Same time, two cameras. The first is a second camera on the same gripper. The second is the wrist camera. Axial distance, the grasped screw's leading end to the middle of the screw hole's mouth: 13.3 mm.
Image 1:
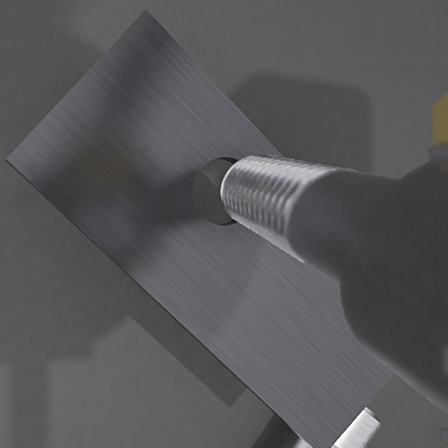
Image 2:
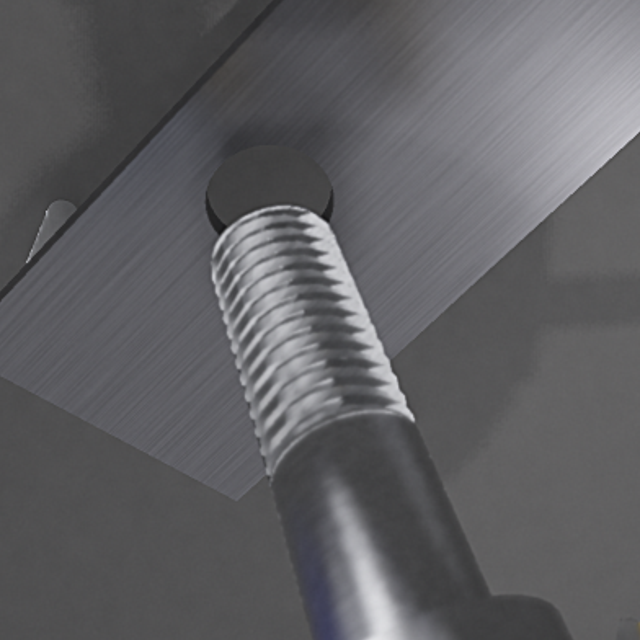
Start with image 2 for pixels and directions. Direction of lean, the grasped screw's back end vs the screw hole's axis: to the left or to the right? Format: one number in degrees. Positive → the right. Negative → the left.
10.7

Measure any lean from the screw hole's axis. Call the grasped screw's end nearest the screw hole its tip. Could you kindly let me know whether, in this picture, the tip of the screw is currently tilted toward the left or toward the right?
The tip is tilted toward the left.

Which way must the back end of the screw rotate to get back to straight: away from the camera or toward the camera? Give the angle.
Toward the camera, 9.9°
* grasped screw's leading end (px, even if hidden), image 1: [254, 189]
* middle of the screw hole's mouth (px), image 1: [225, 191]
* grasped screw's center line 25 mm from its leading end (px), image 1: [309, 210]
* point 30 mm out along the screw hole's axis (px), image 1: [303, 185]
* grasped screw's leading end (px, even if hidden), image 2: [272, 251]
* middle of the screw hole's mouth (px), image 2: [270, 202]
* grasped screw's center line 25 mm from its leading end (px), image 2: [324, 398]
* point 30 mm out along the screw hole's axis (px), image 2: [276, 327]
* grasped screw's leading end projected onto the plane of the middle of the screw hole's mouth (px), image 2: [270, 203]
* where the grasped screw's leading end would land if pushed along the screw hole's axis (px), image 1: [224, 191]
